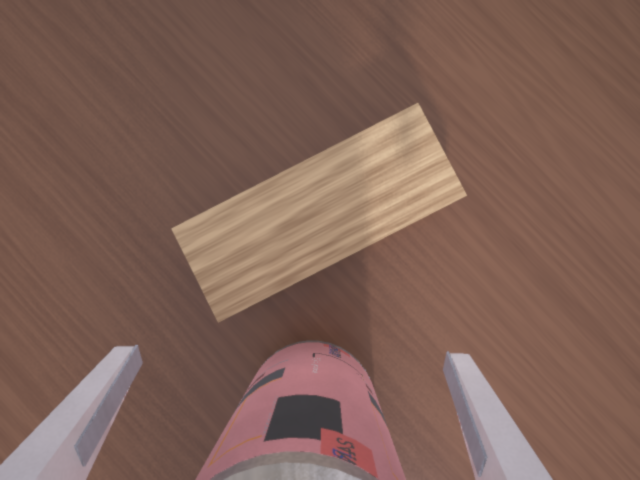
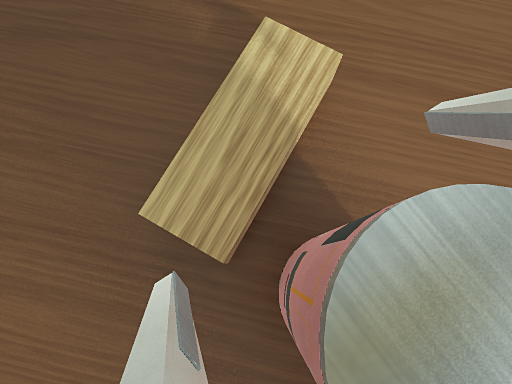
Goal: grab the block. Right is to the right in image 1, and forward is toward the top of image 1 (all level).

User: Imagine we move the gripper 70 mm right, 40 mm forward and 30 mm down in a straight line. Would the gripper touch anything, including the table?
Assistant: Yes.
